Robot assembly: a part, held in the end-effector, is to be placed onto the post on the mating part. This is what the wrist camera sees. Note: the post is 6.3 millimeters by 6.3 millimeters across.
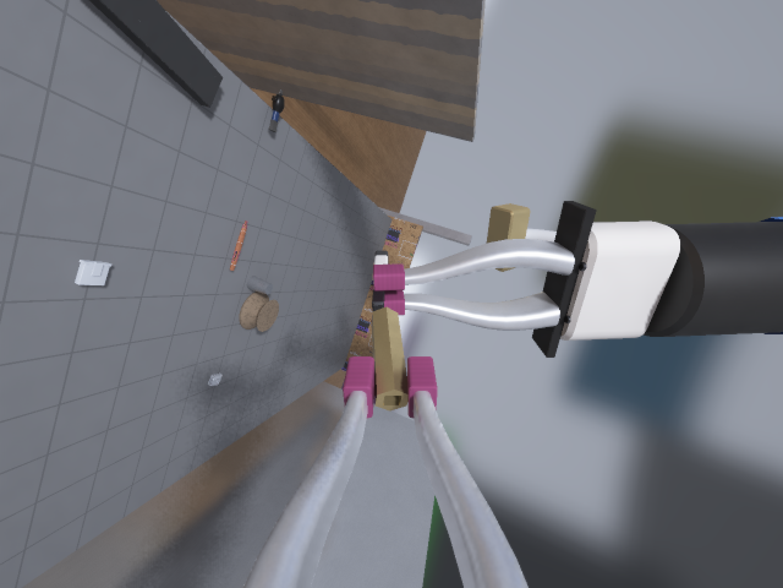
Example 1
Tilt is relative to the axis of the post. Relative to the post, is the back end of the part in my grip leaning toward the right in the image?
Yes
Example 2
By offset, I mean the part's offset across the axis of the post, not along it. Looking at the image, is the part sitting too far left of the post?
No
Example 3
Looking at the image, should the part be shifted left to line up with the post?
Yes
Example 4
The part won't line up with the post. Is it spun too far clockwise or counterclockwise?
It's spun 8° too far clockwise.
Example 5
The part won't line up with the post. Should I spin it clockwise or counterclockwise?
Spin it 8° counterclockwise.
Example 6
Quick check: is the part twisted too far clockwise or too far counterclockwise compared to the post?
clockwise
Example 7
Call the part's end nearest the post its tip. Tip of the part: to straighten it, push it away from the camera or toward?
Away
